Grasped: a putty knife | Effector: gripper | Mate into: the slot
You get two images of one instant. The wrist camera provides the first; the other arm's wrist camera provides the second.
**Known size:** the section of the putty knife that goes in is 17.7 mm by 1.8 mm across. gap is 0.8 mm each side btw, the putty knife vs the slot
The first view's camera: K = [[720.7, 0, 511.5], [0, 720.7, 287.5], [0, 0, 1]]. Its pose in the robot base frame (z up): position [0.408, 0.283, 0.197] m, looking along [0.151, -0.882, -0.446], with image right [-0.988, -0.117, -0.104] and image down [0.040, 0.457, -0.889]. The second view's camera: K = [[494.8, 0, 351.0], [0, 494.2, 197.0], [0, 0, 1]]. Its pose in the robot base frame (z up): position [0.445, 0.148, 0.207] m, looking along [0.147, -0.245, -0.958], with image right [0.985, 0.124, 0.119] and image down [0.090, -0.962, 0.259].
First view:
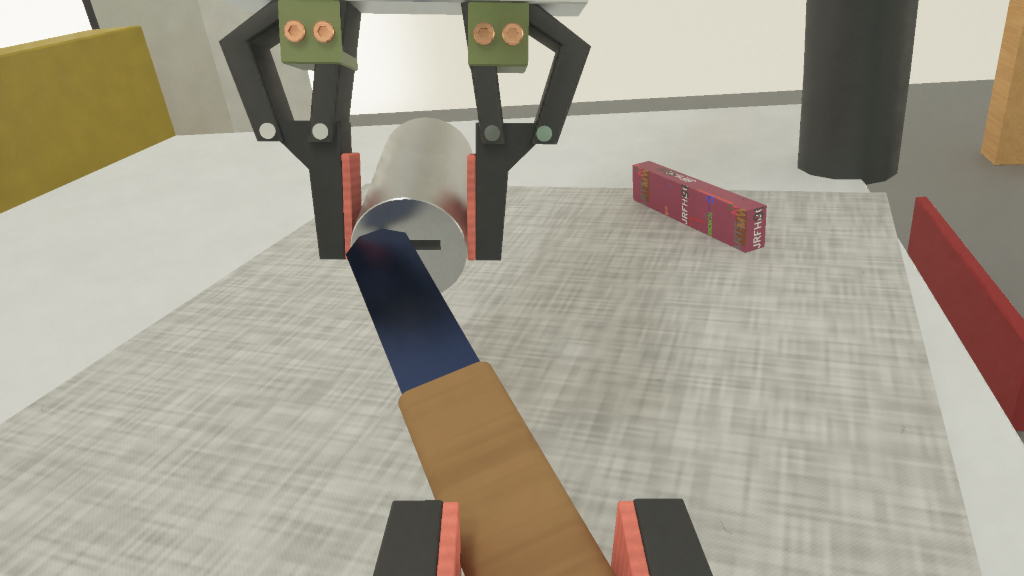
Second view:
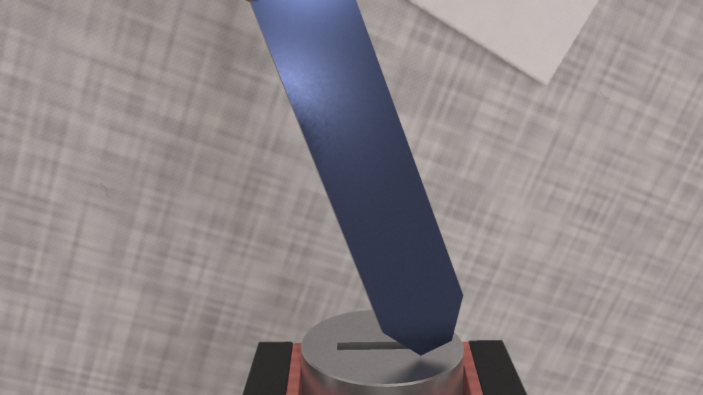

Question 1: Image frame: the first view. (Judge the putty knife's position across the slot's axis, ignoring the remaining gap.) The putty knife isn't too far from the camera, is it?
No, it isn't.
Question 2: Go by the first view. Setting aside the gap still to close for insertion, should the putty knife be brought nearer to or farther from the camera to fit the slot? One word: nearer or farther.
farther
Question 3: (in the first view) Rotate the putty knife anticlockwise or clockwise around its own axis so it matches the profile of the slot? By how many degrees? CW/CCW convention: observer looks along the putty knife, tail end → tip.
12° clockwise
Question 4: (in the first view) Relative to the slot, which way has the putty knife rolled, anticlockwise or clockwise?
Anticlockwise
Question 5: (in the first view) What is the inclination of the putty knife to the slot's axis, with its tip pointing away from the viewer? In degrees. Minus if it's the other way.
7
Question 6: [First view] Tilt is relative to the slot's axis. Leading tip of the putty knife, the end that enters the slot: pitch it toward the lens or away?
Toward the lens
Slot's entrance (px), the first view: (408, 245)
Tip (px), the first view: (370, 233)
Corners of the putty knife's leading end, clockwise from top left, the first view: (358, 236), (381, 228), (382, 231), (359, 239)
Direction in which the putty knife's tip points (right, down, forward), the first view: [-0.37, -0.49, 0.79]
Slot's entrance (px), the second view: (382, 345)
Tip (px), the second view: (435, 347)
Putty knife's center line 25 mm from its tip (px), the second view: (392, 234)
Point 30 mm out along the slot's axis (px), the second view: (382, 205)
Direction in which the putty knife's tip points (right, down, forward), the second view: [0.36, 0.92, 0.17]
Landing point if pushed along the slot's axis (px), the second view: (435, 355)
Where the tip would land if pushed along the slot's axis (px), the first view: (371, 230)
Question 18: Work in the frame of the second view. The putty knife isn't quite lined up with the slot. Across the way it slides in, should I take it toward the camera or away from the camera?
away
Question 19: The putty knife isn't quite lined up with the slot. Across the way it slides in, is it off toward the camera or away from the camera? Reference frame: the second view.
toward
